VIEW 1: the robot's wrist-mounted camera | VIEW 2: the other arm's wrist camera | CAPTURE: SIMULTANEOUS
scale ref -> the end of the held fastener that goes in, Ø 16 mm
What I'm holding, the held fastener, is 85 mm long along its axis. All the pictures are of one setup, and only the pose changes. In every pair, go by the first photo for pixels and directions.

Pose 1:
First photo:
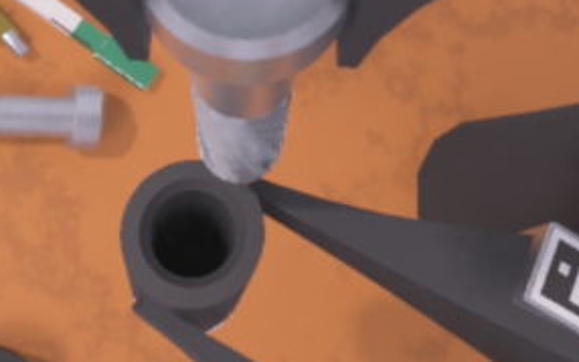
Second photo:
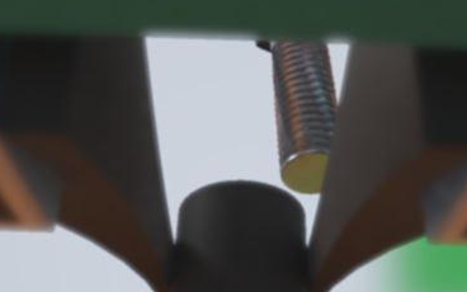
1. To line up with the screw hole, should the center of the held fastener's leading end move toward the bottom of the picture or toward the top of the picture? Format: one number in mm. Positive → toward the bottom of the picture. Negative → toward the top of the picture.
14.2

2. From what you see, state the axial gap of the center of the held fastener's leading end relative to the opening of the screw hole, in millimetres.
12.2

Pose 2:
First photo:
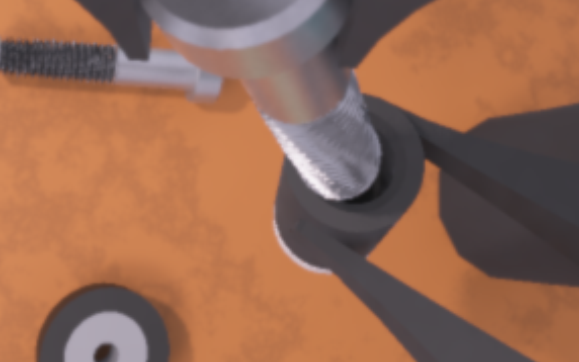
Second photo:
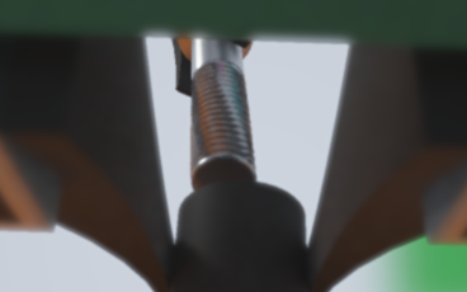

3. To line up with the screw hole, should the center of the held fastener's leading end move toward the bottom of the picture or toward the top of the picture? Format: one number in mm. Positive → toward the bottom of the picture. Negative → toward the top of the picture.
-2.7

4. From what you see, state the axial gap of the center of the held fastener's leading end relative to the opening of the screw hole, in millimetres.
11.6

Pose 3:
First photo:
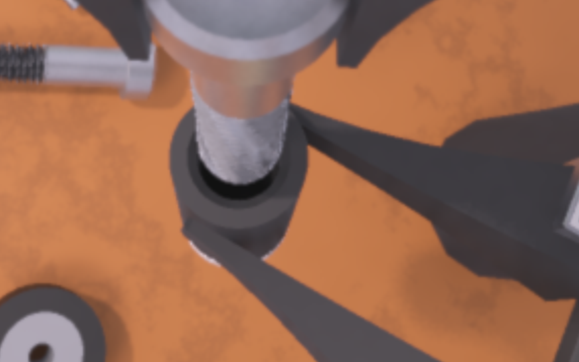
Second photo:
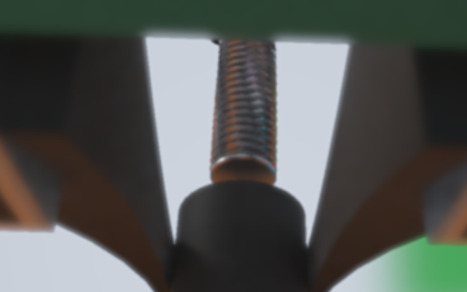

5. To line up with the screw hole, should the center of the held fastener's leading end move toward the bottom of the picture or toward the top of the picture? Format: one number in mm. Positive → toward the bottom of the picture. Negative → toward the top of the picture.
-0.1

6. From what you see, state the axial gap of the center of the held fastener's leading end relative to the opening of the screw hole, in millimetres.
10.9

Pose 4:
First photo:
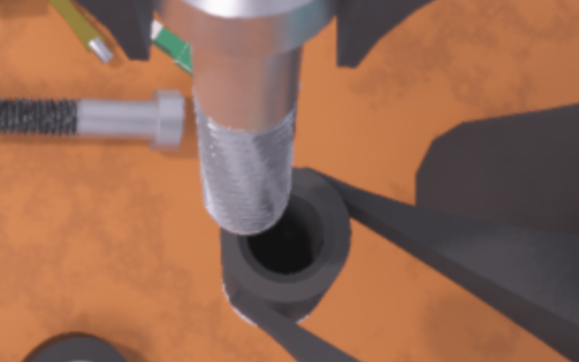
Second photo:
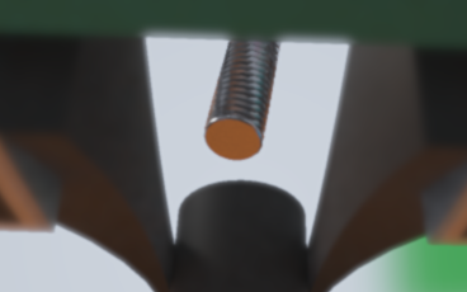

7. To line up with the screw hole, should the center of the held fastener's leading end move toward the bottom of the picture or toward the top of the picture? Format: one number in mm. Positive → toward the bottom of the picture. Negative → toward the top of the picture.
1.4

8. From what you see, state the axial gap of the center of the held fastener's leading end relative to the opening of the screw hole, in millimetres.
29.9

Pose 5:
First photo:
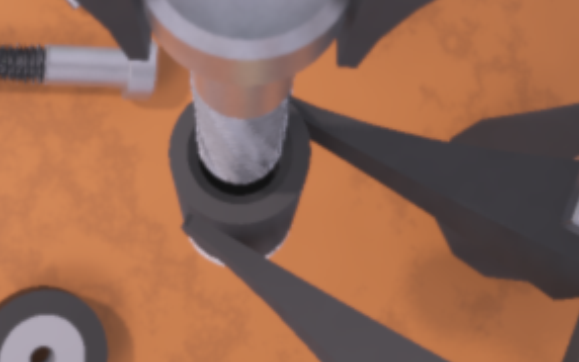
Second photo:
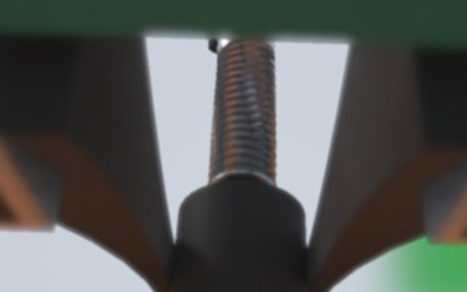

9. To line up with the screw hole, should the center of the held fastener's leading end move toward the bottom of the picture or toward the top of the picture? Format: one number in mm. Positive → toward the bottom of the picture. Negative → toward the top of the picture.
-0.2

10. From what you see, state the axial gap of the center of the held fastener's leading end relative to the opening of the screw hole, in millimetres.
6.5

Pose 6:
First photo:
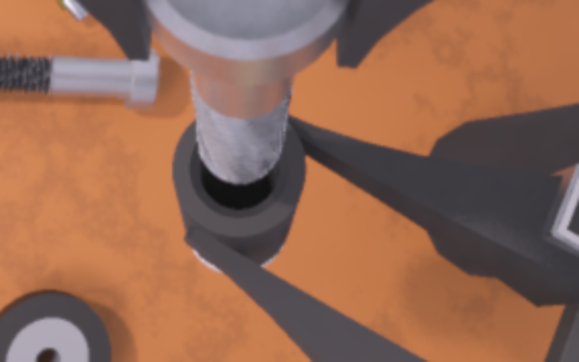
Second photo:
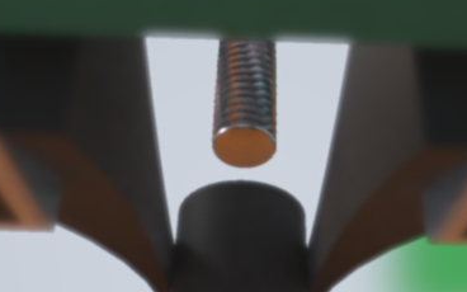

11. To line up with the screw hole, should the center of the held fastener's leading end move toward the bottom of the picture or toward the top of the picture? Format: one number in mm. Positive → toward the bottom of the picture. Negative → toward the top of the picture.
0.0

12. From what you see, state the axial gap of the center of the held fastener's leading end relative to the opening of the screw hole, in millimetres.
19.8
